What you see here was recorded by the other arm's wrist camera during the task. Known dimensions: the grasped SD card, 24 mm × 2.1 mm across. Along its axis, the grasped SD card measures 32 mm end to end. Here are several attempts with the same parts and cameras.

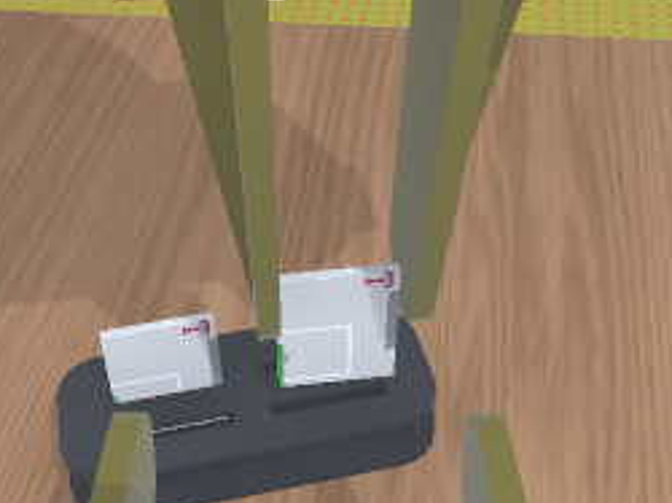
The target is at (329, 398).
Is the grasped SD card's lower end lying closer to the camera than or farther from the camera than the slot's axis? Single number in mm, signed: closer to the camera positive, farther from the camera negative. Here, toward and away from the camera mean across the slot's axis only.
1.5

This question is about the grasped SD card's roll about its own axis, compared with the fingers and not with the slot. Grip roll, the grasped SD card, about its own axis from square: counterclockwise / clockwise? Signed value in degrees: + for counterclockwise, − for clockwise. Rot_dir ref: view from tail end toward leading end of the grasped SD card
-0.1

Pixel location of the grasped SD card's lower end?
(336, 377)

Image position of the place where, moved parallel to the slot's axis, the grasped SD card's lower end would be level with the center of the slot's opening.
(337, 403)

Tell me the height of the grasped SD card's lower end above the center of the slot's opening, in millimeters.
7.9 mm

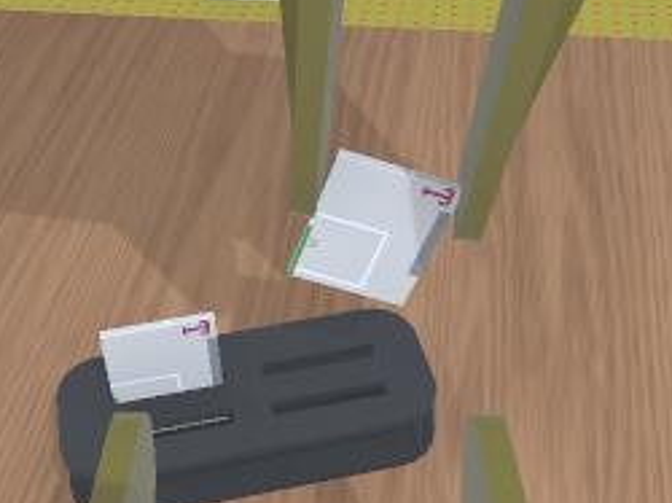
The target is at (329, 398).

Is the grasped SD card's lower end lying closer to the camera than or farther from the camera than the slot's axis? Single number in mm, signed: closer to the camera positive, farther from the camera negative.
-1.0

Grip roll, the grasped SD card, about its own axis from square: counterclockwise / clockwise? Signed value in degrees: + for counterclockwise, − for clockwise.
3.2

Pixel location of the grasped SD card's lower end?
(345, 287)

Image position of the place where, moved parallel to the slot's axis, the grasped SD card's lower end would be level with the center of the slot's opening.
(348, 394)

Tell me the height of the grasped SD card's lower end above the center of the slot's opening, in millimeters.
31.2 mm

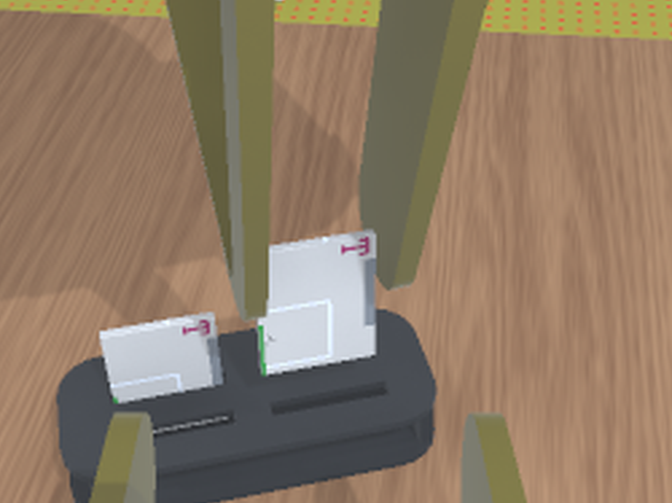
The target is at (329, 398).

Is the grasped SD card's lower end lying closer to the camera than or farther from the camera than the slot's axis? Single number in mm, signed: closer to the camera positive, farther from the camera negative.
1.0

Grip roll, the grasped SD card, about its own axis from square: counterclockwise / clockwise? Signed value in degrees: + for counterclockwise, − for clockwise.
-2.1

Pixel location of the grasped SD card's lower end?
(317, 362)

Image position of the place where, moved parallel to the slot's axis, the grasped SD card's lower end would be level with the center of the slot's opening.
(319, 402)

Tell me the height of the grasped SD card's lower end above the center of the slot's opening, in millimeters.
12.2 mm

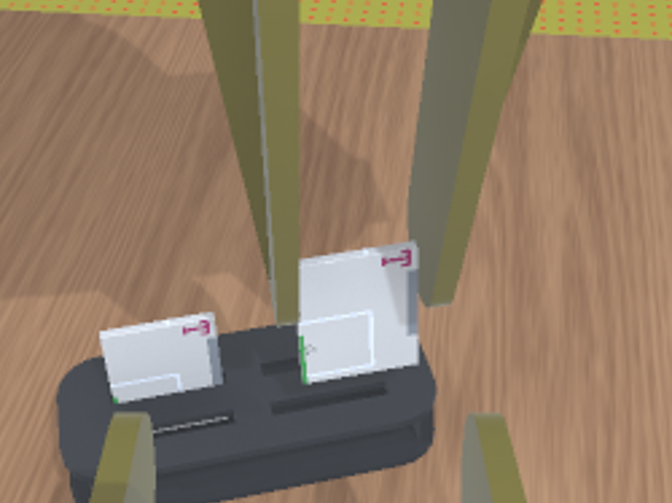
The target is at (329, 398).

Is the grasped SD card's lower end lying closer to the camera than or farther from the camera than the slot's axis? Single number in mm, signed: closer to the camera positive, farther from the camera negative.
3.8

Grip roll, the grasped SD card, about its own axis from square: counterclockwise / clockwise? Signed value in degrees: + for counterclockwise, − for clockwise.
2.7

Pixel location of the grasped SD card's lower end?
(359, 370)

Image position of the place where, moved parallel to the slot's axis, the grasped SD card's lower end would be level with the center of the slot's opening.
(360, 410)

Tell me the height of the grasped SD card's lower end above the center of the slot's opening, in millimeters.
12.3 mm

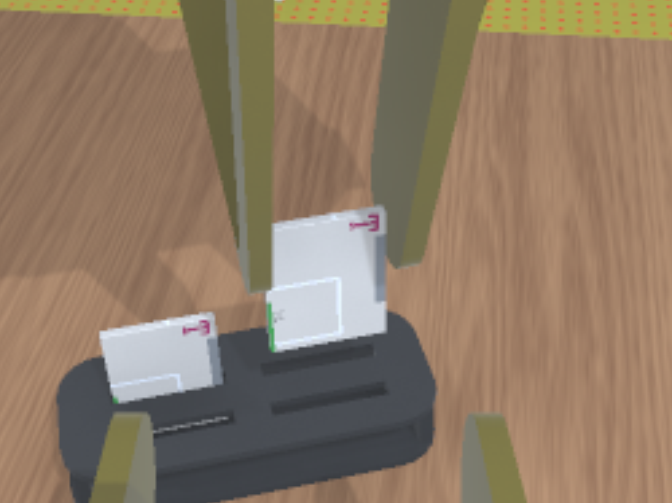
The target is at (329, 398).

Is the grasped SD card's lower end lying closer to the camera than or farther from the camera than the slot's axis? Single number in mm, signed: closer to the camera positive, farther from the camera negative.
0.0

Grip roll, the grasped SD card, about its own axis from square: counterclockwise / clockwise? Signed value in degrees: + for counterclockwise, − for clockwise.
0.0

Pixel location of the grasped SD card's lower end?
(327, 339)

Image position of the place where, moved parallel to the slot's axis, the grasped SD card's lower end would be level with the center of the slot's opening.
(329, 398)

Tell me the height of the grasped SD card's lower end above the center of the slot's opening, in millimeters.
17.8 mm

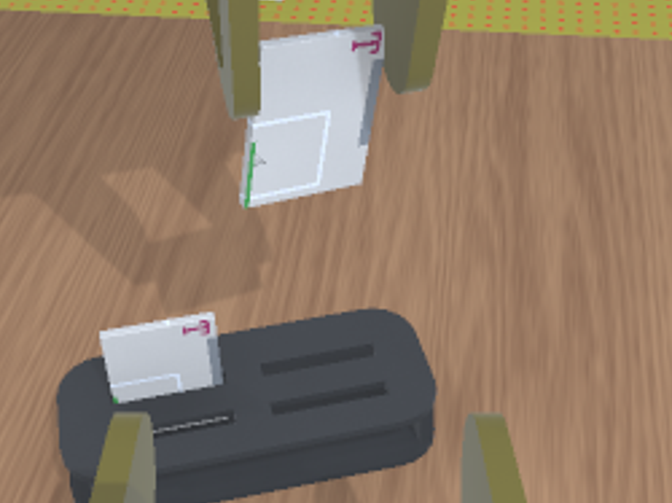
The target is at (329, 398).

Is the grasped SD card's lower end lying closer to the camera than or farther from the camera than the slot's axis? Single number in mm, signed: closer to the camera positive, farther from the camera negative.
3.4

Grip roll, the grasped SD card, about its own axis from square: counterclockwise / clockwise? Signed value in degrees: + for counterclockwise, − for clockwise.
16.0

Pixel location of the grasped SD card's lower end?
(301, 193)

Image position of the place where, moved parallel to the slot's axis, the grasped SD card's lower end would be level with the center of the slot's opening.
(313, 411)

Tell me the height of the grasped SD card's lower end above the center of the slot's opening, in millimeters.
58.6 mm

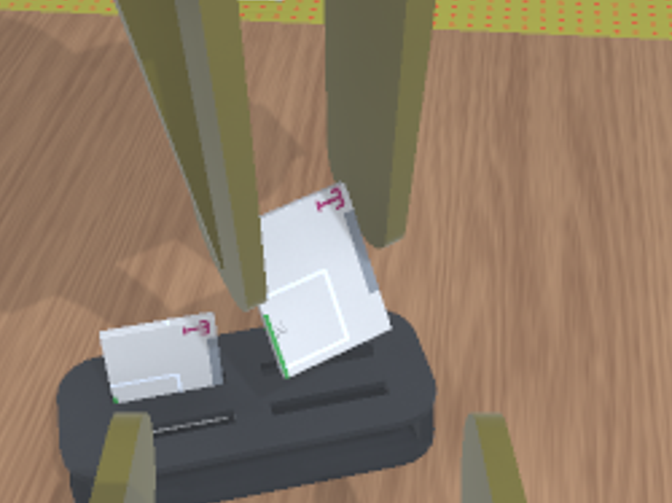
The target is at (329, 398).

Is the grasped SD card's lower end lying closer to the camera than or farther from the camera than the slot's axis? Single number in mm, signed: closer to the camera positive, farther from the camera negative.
7.1

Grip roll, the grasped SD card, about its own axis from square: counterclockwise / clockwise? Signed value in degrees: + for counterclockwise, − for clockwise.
3.2

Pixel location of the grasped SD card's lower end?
(337, 352)

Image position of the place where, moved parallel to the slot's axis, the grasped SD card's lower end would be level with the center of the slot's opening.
(340, 423)

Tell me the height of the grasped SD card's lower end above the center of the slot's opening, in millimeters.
21.2 mm

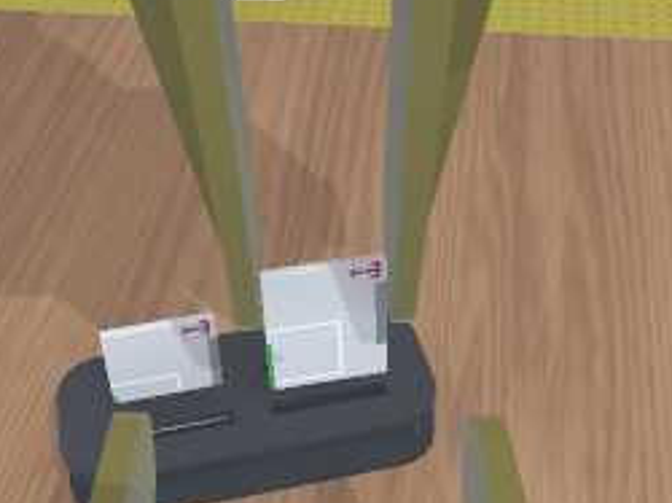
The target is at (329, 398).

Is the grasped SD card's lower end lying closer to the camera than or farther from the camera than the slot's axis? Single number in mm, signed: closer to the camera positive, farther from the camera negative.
5.1

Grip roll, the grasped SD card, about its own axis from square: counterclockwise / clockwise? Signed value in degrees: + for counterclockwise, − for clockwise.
7.9

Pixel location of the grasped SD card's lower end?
(328, 377)

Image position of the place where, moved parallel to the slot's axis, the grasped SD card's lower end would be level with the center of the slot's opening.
(330, 416)

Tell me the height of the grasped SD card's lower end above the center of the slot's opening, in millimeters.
11.9 mm
